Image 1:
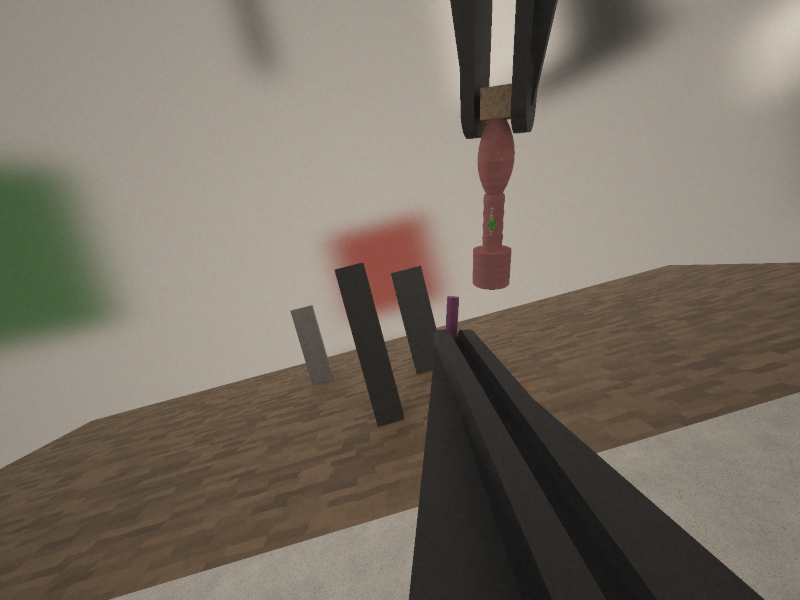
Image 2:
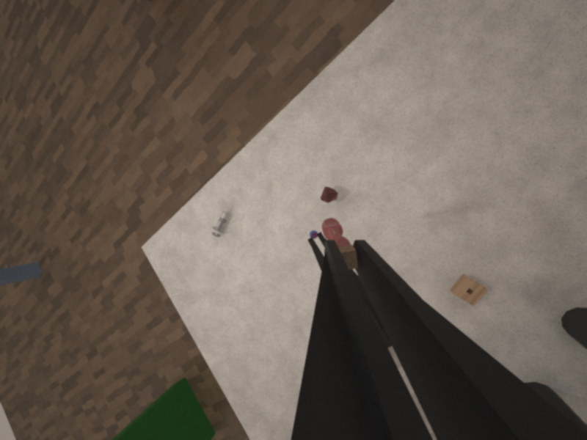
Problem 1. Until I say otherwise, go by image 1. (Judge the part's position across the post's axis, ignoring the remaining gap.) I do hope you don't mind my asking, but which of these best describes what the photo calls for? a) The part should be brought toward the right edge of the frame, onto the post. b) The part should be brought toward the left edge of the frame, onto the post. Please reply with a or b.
b
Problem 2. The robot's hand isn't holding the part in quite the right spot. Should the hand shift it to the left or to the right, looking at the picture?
It should shift it to the left.
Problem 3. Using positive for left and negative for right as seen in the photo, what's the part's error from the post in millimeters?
-16.0 mm
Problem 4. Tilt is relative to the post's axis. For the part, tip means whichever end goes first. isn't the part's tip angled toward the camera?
no
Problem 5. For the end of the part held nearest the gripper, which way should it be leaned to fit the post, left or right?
right
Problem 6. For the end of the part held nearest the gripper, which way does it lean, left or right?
left
